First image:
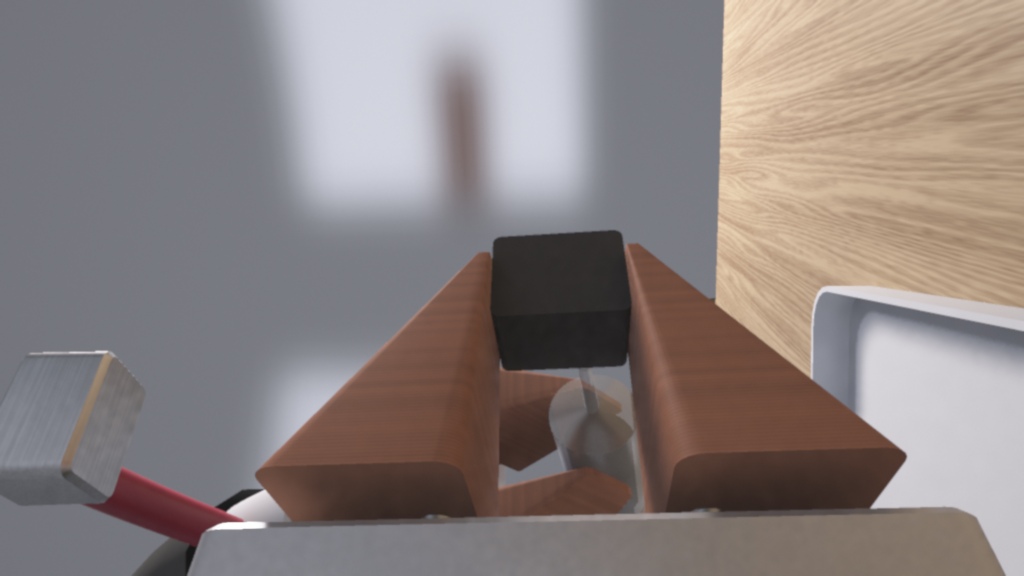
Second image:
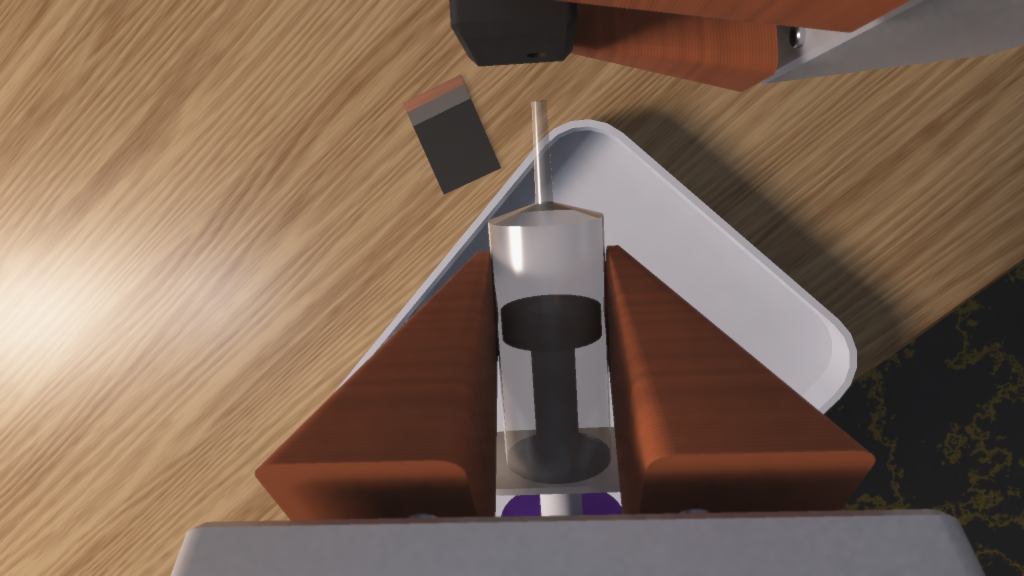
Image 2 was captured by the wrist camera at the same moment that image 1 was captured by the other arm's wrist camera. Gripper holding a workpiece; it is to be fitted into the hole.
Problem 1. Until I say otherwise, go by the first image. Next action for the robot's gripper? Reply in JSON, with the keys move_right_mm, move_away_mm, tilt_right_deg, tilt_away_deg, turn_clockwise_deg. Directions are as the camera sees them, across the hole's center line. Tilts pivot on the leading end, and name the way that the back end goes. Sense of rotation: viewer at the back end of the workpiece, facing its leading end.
{"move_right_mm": 0.0, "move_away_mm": 0.1, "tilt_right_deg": -6, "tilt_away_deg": 0, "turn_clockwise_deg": 0}
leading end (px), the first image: x=584, y=366
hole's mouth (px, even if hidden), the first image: x=583, y=345
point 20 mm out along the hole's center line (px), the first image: x=584, y=390
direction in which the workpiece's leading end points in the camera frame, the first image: [-0.19, -0.64, -0.75]
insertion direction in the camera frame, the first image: [-0.10, -0.63, -0.77]
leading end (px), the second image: x=538, y=101
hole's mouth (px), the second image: x=536, y=55
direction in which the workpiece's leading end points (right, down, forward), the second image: [-0.07, -0.97, -0.24]
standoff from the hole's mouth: 8 mm
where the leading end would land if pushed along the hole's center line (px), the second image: x=537, y=55
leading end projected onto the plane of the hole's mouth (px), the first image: x=583, y=345
